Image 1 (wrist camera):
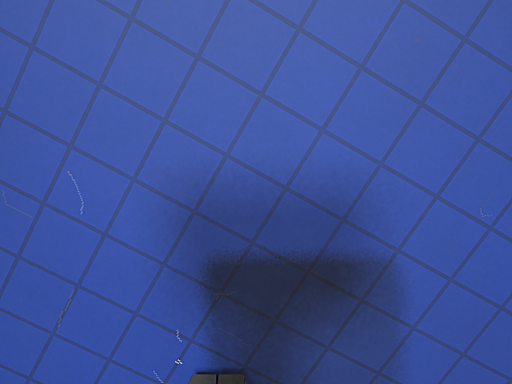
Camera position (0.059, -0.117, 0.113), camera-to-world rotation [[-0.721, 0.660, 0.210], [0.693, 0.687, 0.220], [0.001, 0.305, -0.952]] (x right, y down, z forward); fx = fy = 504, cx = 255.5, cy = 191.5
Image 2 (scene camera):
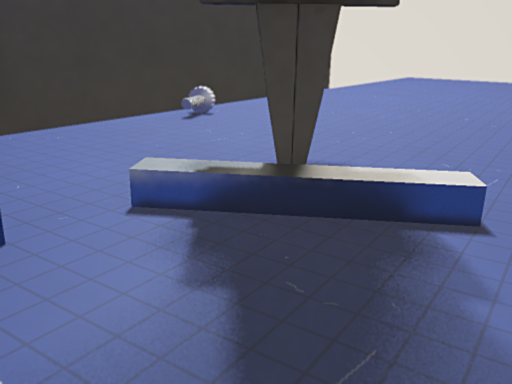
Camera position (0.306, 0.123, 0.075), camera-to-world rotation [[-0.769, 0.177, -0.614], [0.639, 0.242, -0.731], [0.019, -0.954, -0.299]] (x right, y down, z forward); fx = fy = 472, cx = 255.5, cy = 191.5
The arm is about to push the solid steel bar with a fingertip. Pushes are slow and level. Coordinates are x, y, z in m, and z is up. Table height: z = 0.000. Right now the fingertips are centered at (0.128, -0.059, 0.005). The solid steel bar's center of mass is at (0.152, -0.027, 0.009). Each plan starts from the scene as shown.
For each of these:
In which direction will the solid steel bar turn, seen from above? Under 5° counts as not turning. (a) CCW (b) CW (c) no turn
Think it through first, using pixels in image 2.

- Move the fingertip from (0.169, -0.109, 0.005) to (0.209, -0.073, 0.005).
Center of mass: (300, 189)
Path: (180, 167) to (146, 195)
Looking along the push, its line passes 0.072 m right of the center of mass.
Pushing on the right turns it counterclockwise.
Answer: a

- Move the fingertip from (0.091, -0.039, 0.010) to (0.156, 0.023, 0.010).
Center of mass: (300, 189)
Path: (361, 165) to (384, 221)
Looking along the push, its line passes 0.034 m left of the center of mass.
Pushing on the left turns it clockwise.
Answer: b

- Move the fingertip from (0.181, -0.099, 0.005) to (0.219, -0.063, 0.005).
Center of mass: (300, 189)
Path: (171, 174) to (137, 204)
Looking along the push, its line passes 0.072 m right of the center of mass.
Pushing on the right turns it counterclockwise.
Answer: a
